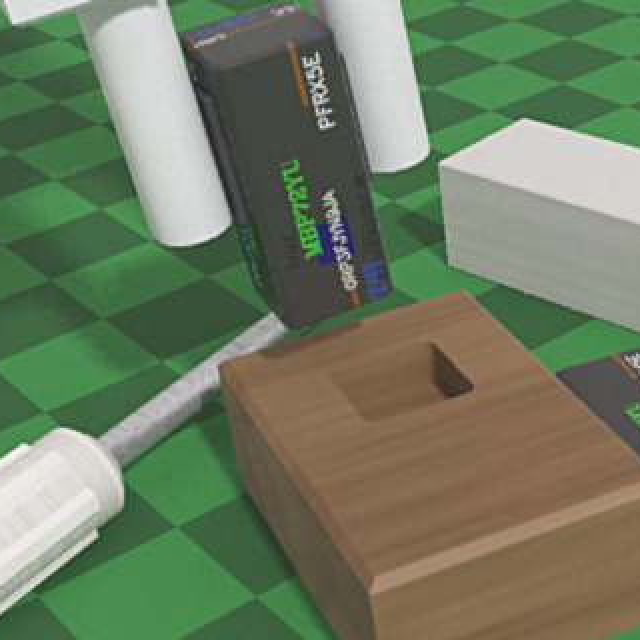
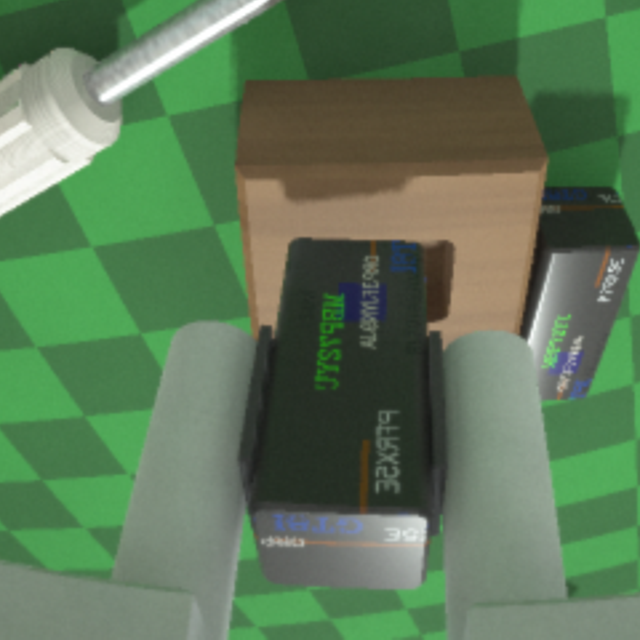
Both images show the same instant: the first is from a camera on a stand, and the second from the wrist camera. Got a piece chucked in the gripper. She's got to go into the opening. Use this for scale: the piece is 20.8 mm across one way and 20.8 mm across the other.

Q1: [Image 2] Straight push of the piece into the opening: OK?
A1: Not yet. Tilt the piece's back end 5° to the right, pivoting on its tip. Move the piece 6.2 mm to the right and 14.5 mm further from the camera. Then slide it straight in.
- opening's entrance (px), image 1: (400, 380)
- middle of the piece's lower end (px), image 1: (323, 291)
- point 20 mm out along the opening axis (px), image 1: (387, 281)
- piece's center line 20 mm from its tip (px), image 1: (296, 190)
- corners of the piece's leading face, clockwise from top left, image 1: (256, 289), (353, 253), (393, 293), (292, 332)
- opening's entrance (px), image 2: (394, 284)
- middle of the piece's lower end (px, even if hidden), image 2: (356, 285)
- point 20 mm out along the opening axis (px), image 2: (404, 368)
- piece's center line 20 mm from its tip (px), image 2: (351, 381)
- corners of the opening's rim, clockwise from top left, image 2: (334, 243), (456, 239), (448, 321), (336, 325)
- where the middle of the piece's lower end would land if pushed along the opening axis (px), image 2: (352, 228)
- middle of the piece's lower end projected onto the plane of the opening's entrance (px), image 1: (334, 358)
